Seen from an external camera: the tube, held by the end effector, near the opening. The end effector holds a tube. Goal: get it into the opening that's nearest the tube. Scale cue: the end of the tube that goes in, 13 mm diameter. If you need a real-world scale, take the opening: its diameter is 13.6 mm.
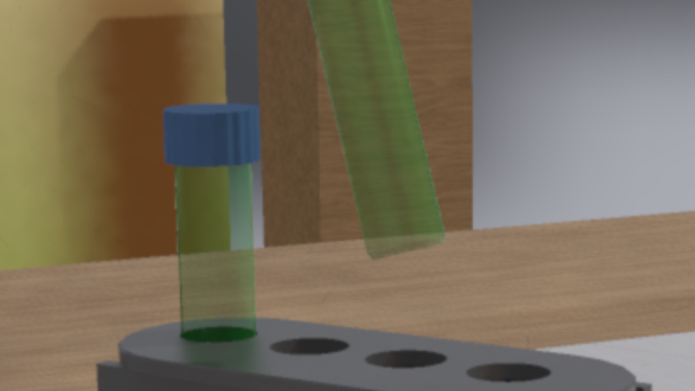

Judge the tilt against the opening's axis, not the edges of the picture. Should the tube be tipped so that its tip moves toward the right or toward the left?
Its tip should move toward the left.

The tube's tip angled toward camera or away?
toward

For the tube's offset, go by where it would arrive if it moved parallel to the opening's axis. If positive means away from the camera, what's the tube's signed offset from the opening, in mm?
+2.3 mm

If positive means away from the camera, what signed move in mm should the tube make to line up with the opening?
-2.3 mm

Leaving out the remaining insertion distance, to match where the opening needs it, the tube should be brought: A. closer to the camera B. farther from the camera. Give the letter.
A
